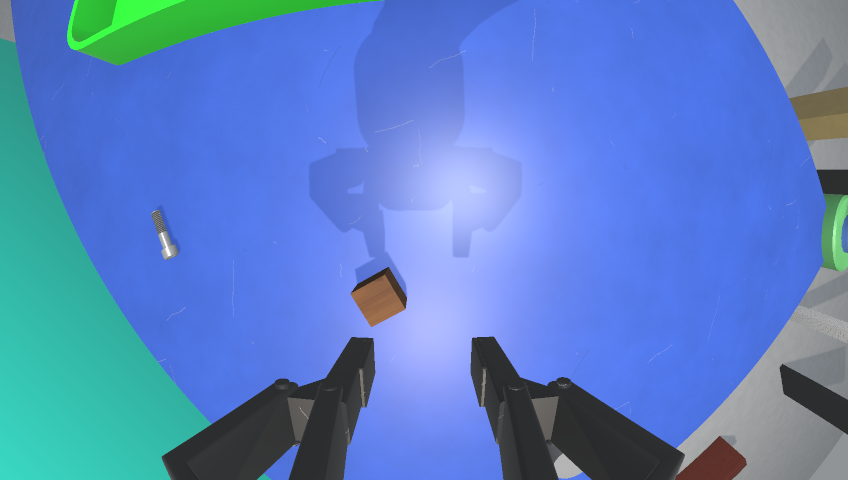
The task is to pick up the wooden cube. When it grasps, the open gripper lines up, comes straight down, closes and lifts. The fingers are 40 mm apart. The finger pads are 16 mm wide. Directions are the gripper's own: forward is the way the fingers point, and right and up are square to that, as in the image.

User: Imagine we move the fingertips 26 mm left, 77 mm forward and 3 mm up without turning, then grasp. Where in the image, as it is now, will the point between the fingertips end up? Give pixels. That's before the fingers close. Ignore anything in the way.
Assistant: [380, 298]

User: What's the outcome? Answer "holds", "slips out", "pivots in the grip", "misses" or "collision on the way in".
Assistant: holds
